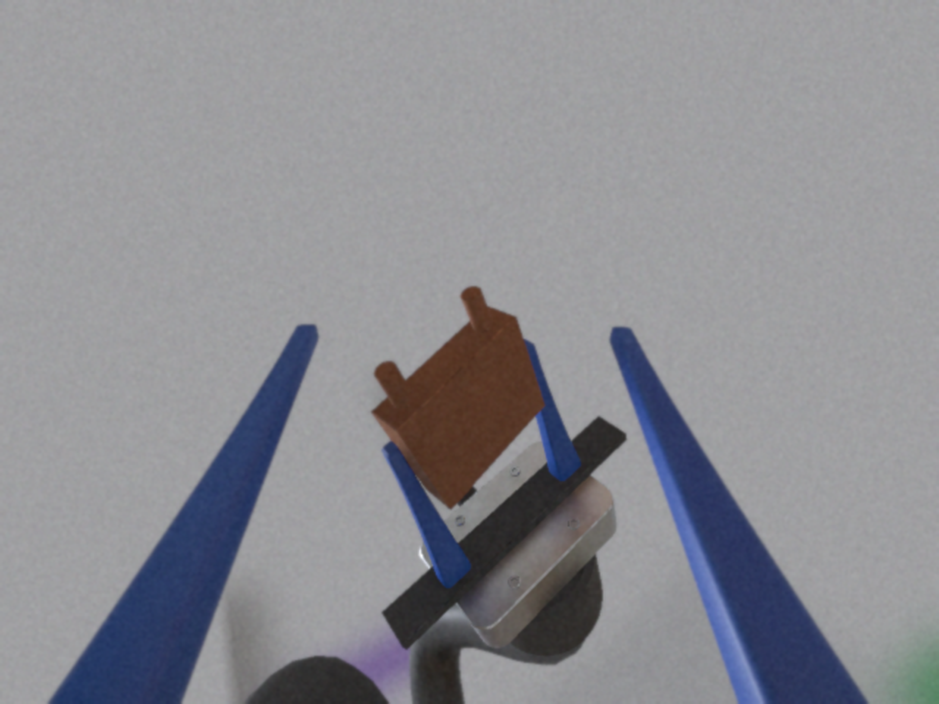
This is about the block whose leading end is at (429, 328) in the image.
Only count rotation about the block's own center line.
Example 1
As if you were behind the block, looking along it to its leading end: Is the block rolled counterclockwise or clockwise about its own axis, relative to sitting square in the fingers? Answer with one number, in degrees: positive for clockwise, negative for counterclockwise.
+7
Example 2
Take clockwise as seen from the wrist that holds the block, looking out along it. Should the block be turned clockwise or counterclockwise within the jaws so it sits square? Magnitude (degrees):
counterclockwise, 7 degrees
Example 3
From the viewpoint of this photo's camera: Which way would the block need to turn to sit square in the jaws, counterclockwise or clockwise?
clockwise
